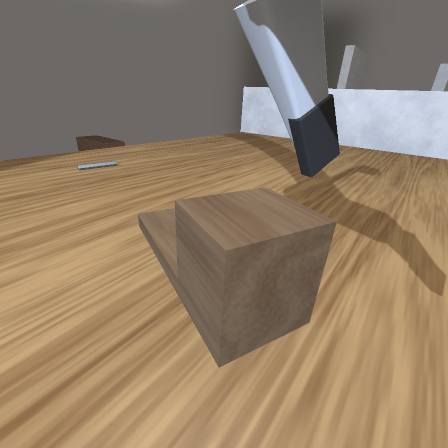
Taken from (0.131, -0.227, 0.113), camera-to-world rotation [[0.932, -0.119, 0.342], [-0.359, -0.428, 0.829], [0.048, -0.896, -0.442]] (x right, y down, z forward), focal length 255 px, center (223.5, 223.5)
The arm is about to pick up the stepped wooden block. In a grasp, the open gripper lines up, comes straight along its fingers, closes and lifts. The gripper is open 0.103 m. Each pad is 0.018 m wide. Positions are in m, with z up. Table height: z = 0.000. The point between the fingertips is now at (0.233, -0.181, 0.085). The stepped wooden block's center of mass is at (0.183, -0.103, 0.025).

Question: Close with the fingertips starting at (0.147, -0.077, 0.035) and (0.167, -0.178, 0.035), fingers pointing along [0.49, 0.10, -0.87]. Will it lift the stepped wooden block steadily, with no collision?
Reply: Yes.
